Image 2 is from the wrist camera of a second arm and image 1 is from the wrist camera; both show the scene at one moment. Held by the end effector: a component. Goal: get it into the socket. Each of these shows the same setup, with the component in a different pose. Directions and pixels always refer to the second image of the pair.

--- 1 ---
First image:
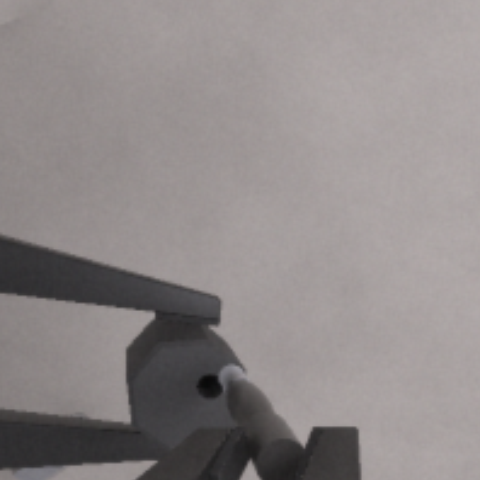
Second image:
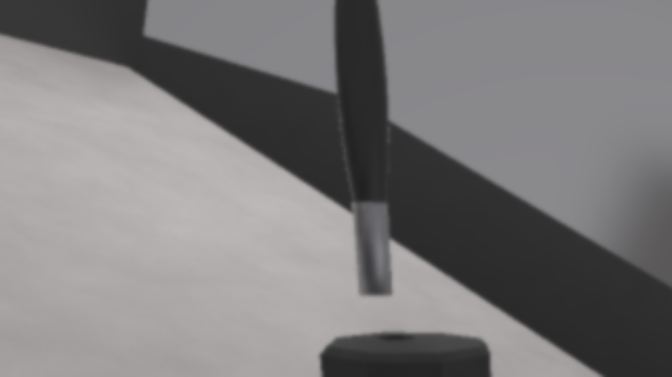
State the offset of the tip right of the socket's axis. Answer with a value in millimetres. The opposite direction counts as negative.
-3.3
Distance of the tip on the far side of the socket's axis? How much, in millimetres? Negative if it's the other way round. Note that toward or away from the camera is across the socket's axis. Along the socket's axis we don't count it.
5.3
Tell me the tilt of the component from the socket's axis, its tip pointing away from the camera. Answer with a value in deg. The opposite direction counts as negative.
0
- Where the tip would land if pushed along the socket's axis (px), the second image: (378, 334)

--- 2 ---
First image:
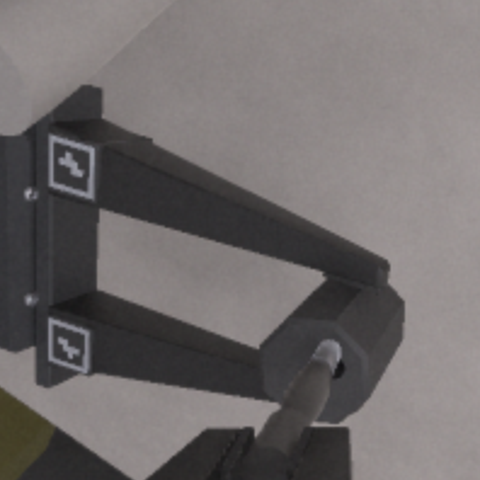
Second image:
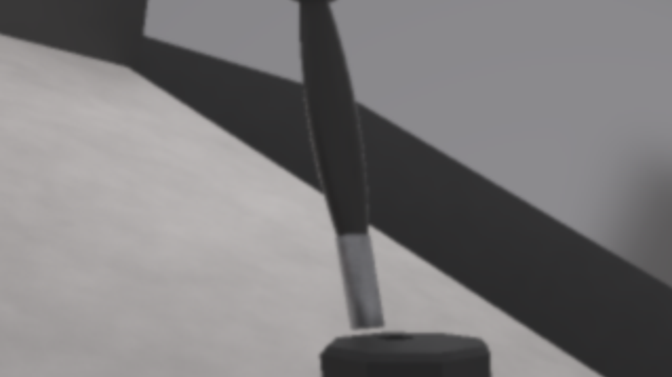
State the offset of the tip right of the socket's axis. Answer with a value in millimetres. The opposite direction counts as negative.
-5.2
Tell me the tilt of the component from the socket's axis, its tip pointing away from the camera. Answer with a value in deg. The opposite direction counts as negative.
-9
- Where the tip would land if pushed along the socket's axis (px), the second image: (368, 337)

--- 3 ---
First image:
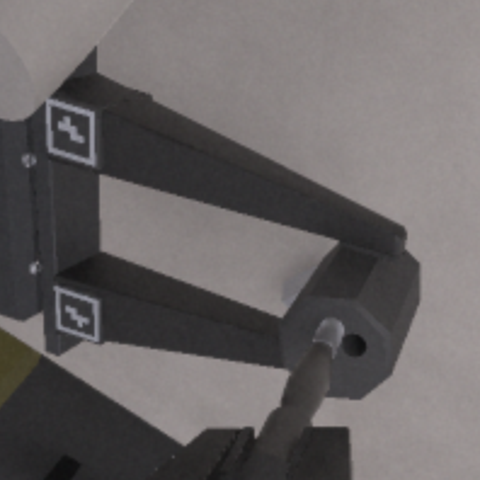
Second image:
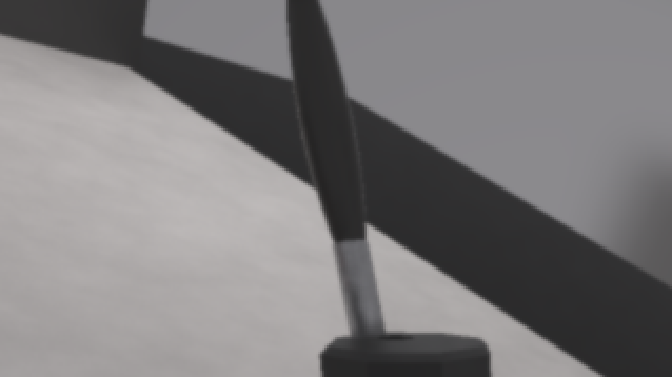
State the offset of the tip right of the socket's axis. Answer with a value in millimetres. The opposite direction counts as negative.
-5.0
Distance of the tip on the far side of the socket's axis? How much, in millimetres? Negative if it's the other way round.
-5.1
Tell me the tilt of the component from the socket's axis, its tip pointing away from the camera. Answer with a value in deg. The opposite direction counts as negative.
-7
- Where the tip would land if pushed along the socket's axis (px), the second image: (368, 341)
